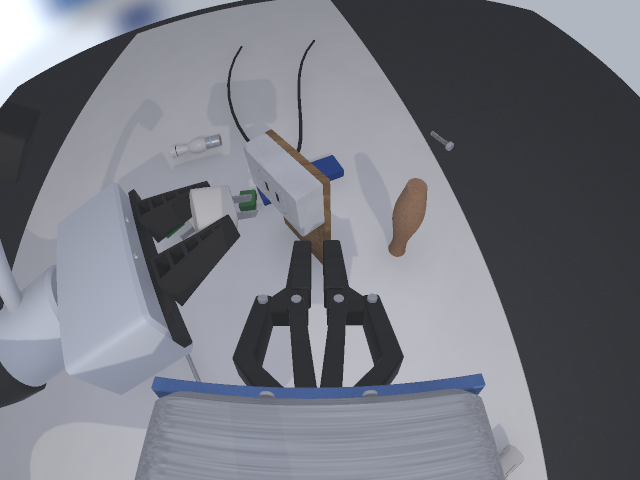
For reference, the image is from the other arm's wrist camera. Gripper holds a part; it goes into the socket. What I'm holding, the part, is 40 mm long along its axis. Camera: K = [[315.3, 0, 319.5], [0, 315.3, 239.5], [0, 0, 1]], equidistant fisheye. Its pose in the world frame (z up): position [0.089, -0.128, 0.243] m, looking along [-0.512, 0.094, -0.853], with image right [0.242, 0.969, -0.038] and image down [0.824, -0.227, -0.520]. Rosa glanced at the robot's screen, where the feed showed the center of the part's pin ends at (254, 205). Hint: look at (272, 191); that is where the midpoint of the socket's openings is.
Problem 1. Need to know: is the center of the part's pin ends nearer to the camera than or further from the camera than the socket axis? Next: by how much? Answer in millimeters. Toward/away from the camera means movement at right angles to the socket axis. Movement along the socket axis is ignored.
Can't tell exactly from this view: somewhere between 6.0 mm nearer and 6.0 mm further. A closer look or another angle would help.
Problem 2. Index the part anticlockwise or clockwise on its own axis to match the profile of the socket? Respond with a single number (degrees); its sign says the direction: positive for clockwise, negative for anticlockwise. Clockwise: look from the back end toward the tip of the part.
-11
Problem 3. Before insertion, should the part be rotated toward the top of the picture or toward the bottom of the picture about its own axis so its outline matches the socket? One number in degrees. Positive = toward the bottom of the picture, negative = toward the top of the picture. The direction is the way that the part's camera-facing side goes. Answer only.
-11
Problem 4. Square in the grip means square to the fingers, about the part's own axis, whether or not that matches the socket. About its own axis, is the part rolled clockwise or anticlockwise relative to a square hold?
Clockwise
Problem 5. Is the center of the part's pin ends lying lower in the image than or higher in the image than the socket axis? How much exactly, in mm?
Lower, 1.3 mm
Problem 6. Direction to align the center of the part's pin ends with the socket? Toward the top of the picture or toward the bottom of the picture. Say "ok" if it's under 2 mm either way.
ok
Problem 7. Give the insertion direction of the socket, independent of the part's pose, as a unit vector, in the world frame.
[-0.41, 0.91, 0.00]
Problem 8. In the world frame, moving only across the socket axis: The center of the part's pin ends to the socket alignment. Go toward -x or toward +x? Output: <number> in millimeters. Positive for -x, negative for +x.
0.2
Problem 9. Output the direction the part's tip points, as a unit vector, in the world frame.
[-0.17, 0.92, -0.35]
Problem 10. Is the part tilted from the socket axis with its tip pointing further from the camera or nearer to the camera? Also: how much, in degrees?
Further, 8°
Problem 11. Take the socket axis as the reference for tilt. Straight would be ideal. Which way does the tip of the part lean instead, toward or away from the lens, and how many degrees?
Away from the lens, 8°
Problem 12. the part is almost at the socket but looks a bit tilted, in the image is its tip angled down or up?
its tip is angled down.
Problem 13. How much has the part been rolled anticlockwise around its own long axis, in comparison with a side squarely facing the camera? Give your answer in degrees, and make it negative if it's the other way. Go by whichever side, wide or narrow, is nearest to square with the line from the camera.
34
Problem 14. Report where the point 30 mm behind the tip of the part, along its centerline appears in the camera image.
(208, 211)
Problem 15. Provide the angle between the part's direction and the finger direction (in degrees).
24°
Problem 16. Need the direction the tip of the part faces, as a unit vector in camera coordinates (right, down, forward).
[0.87, -0.17, 0.47]
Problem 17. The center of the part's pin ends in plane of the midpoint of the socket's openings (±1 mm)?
No
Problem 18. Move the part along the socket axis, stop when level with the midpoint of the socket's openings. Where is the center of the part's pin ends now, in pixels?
(272, 193)
